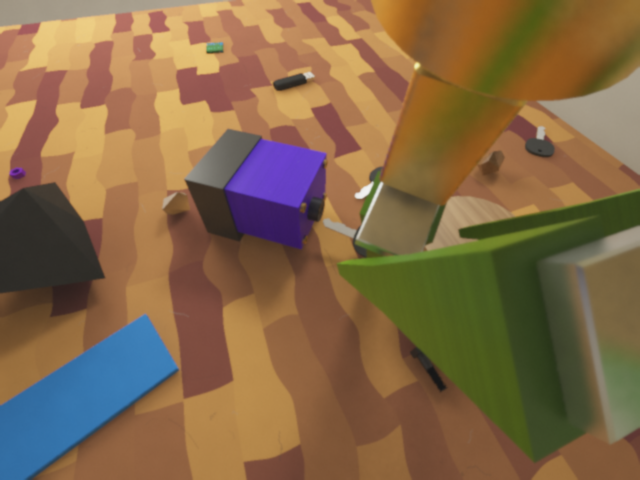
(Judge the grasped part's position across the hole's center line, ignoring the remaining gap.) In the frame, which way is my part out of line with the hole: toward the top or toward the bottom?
bottom
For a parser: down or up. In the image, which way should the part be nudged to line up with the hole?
up
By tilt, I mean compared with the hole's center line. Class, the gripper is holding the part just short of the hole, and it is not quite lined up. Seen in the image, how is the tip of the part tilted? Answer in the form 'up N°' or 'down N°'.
up 8°
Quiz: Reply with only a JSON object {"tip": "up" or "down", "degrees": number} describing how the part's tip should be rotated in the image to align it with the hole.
{"tip": "down", "degrees": 8}
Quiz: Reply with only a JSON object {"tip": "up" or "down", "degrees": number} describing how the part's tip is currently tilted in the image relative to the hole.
{"tip": "up", "degrees": 8}
